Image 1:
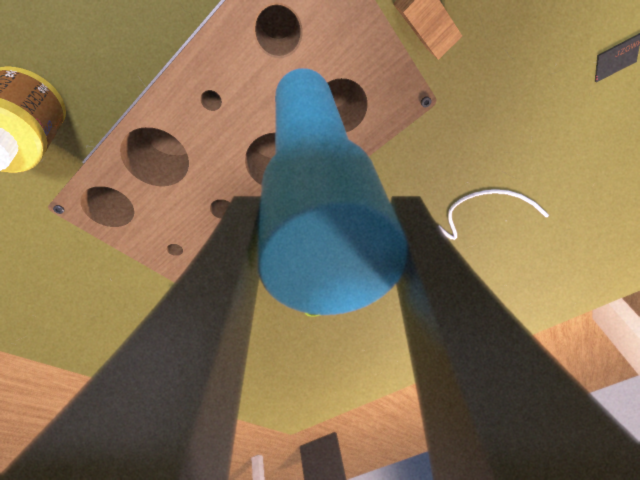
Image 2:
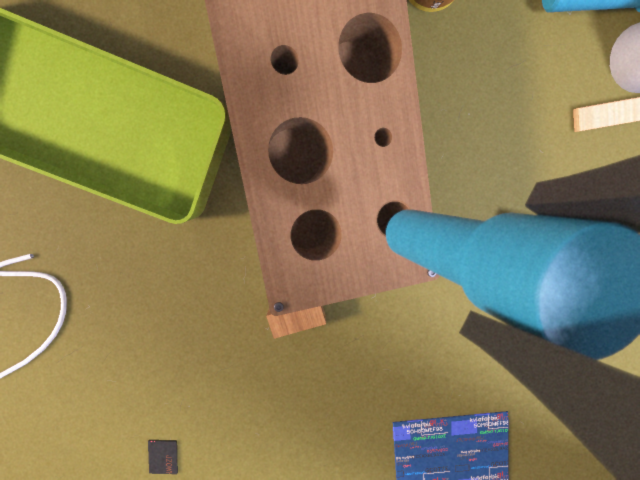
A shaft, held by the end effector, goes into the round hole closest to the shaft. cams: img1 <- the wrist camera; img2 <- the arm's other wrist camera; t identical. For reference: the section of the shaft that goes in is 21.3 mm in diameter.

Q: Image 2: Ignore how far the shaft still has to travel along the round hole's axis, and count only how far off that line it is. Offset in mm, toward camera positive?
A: 14.4 mm

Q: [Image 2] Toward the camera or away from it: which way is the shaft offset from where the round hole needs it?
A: Toward

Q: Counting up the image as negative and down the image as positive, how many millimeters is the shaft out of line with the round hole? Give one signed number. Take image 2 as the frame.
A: +4.8 mm
